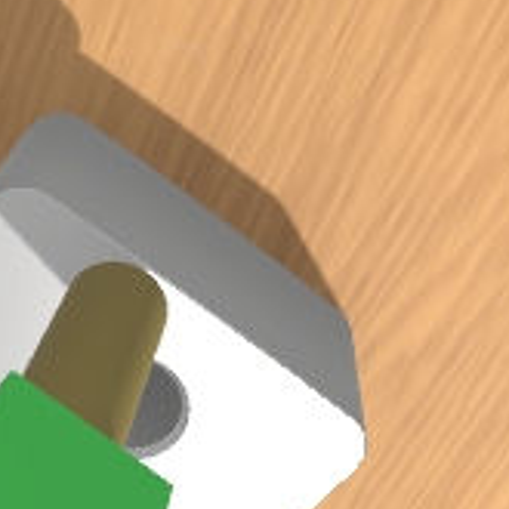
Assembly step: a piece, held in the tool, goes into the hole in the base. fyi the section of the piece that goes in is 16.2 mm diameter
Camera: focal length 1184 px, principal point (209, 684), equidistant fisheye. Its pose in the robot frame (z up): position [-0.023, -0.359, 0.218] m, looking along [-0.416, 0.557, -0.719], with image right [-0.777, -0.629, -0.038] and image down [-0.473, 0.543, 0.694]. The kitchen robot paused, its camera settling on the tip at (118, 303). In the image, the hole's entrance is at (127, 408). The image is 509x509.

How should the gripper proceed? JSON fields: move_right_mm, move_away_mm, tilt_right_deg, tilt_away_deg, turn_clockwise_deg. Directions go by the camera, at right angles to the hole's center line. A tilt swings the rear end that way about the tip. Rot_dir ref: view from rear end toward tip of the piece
{"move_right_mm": 5.0, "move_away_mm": 22.8, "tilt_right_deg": 5, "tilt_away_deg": -1, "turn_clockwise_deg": 0}
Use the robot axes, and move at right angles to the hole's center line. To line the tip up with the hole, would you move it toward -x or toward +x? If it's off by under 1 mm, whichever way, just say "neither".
-x
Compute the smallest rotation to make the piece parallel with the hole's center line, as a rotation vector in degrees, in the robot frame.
[3, -4, 0]
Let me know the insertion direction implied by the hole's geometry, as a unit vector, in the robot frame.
[0.00, 0.00, -1.00]
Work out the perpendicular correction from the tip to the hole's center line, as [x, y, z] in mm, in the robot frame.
[-14.6, 18.2, 0.0]
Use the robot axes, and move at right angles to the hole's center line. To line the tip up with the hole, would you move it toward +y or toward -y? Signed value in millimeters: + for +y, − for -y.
18.2
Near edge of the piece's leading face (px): (125, 269)
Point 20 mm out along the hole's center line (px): (116, 472)
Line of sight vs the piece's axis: 28°
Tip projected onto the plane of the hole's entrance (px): (123, 285)
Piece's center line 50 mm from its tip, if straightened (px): (77, 481)
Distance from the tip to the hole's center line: 23.3 mm
